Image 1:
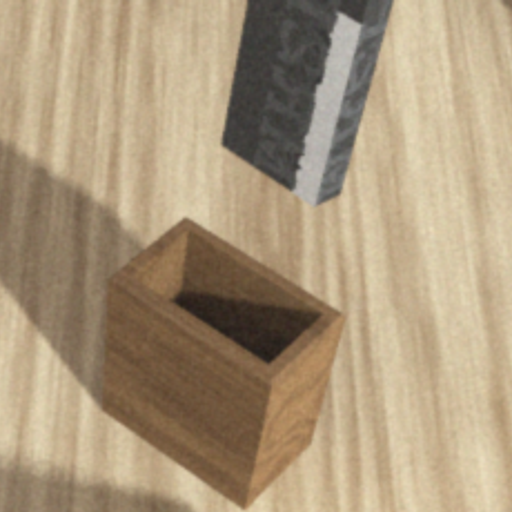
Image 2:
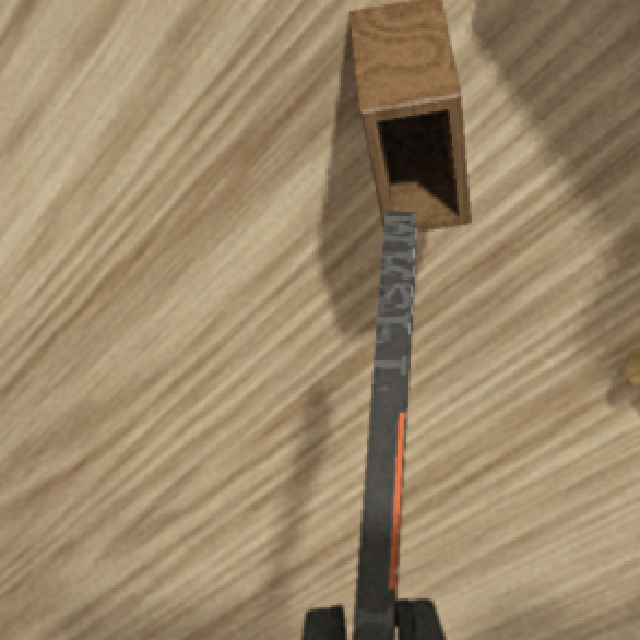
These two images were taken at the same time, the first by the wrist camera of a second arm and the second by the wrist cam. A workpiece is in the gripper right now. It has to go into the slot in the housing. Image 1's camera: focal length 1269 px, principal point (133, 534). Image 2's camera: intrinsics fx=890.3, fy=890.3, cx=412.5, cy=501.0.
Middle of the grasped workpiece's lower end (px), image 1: (279, 170)
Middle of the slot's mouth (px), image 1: (227, 294)
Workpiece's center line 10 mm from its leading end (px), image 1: (298, 86)
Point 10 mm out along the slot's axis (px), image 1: (236, 232)
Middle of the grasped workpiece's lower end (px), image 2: (401, 247)
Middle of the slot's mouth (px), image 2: (420, 172)
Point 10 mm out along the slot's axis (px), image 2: (427, 216)
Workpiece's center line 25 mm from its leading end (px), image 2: (391, 388)
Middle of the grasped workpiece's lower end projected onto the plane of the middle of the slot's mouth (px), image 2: (391, 170)
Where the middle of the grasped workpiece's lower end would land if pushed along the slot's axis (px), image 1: (259, 280)

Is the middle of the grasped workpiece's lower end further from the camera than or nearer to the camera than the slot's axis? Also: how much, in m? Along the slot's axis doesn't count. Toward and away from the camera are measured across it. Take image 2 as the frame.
0.0014 m nearer

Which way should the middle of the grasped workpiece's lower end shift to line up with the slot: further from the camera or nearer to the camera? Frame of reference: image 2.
Further

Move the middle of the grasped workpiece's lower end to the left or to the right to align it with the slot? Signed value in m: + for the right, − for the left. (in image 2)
+0.0045

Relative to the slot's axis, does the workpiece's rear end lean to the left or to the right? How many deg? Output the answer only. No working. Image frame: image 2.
9 degrees left

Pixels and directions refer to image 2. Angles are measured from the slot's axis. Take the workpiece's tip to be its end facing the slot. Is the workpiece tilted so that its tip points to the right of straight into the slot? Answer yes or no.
yes

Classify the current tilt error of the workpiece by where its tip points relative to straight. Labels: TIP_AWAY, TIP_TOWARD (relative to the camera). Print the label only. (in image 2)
TIP_TOWARD

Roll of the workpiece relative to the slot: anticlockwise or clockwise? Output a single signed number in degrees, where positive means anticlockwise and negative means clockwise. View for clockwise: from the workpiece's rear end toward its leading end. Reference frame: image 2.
-8

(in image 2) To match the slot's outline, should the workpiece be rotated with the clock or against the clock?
against
